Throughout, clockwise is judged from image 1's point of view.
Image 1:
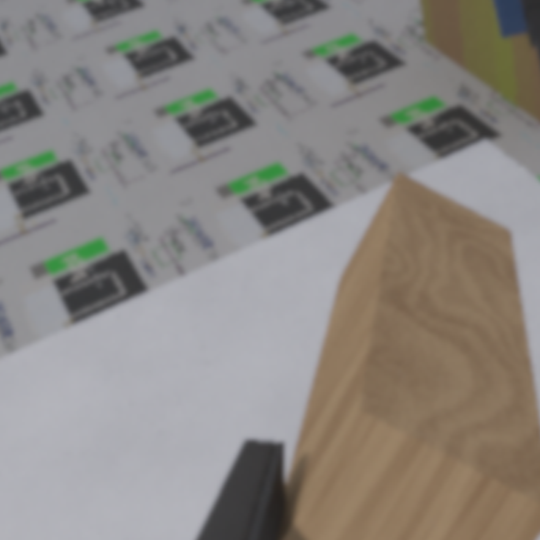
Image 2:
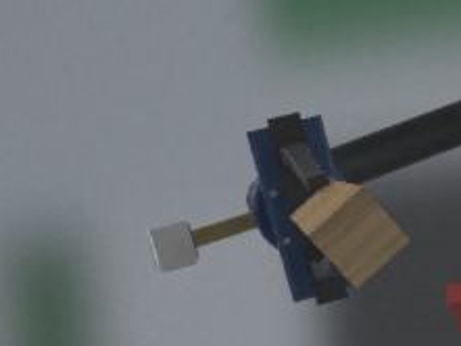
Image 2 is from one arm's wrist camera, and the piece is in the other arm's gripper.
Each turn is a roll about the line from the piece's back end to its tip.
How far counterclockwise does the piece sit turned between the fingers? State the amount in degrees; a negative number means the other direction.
-27.4
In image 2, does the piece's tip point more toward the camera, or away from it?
Toward
